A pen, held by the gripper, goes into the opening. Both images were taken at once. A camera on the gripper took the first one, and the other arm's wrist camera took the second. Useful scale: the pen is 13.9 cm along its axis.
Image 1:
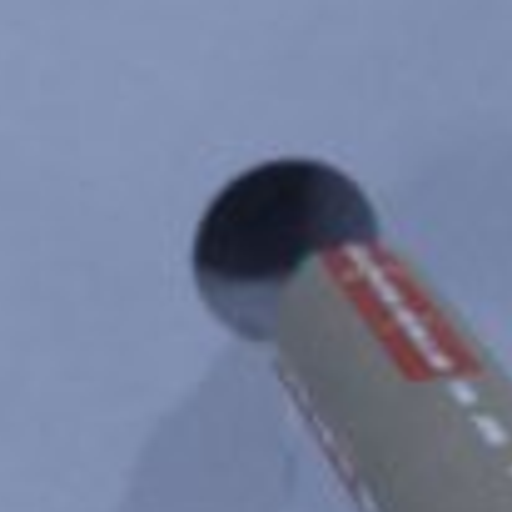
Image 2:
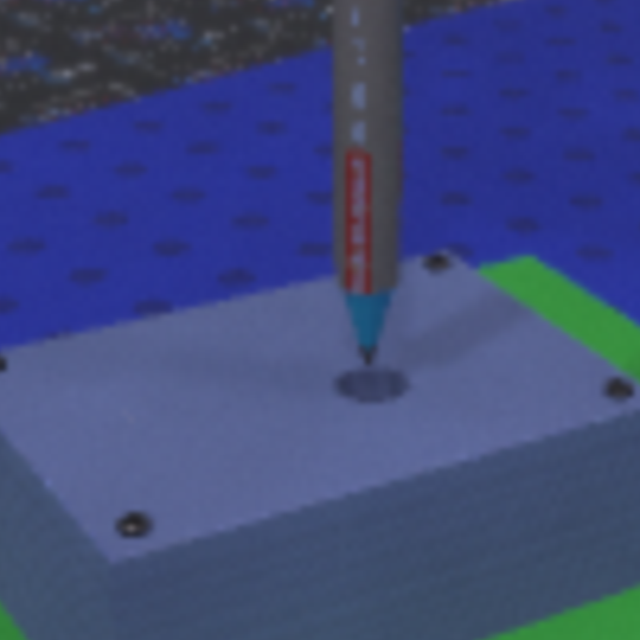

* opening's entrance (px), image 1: [286, 252]
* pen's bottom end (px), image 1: [307, 261]
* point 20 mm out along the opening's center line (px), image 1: [351, 353]
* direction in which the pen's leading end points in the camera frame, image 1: [-0.08, -0.43, 0.90]
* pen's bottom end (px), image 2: [368, 363]
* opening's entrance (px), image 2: [373, 384]
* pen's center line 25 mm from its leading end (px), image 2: [367, 216]
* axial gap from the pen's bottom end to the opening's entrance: 3.8 mm
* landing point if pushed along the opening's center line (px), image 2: [368, 385]
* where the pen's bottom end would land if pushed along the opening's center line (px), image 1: [296, 243]
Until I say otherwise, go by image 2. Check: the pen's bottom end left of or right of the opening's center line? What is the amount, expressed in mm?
left, 0.8 mm
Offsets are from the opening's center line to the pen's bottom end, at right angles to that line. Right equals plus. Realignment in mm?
0.8 mm
